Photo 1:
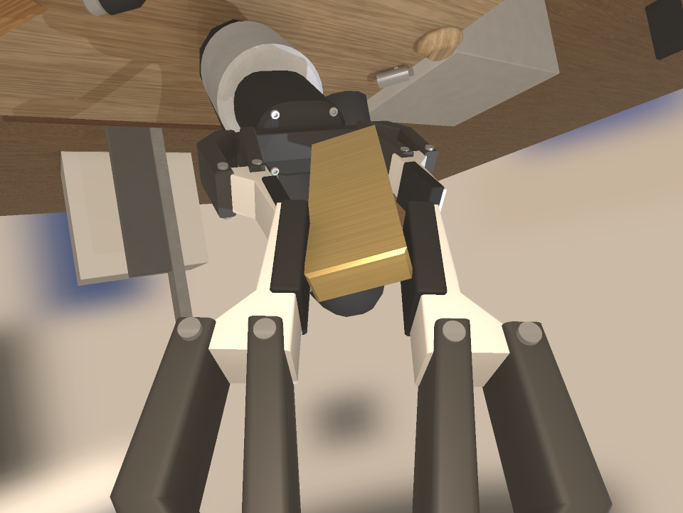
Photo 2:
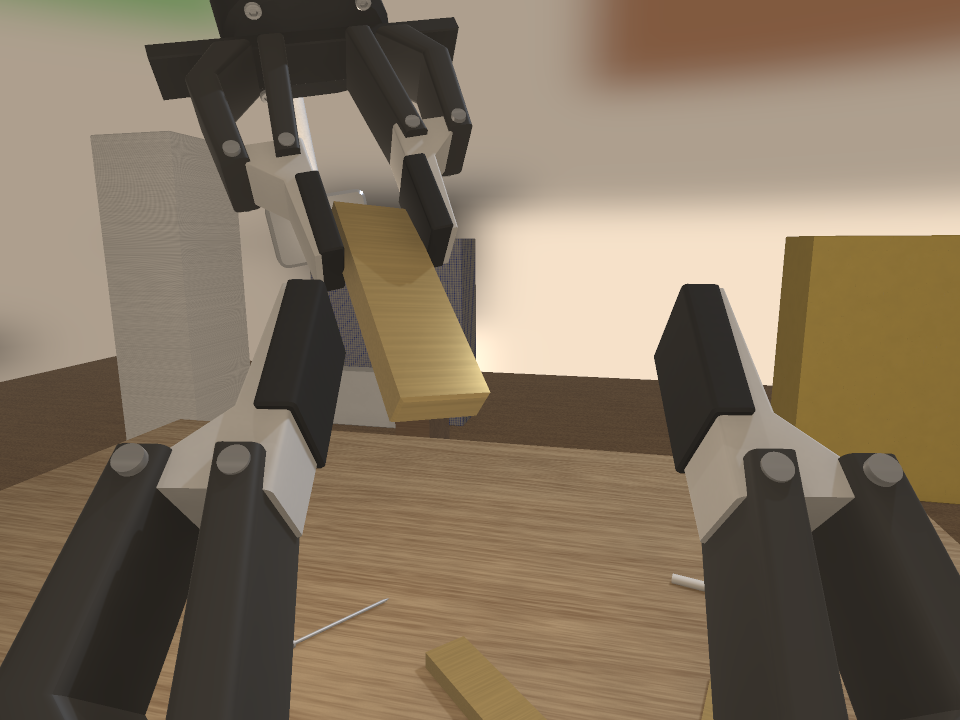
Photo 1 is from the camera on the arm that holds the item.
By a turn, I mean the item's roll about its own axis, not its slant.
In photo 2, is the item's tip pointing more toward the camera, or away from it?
toward
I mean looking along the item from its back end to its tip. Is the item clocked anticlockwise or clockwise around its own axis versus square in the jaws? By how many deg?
18 degrees anticlockwise
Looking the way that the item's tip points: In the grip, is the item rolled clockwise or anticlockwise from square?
anticlockwise
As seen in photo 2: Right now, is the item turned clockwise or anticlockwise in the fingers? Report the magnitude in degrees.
18 degrees clockwise
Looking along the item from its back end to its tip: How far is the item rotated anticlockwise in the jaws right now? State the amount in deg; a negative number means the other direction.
+18
